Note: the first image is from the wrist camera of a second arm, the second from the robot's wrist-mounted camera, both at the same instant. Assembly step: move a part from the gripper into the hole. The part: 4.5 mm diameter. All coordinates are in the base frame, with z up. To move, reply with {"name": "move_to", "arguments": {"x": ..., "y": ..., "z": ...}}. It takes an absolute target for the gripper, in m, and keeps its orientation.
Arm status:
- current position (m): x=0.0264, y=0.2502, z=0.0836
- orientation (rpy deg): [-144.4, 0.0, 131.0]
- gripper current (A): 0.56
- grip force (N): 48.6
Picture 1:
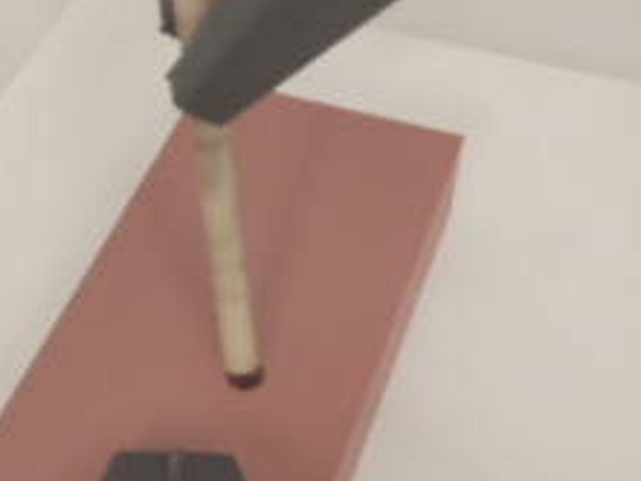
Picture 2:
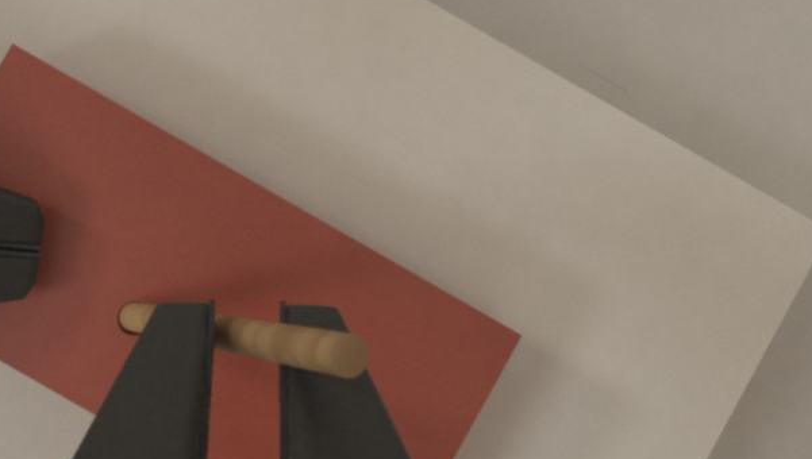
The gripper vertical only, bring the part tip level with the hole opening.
{"name": "move_to", "arguments": {"x": 0.0264, "y": 0.2502, "z": 0.0814}}
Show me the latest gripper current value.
0.56 A
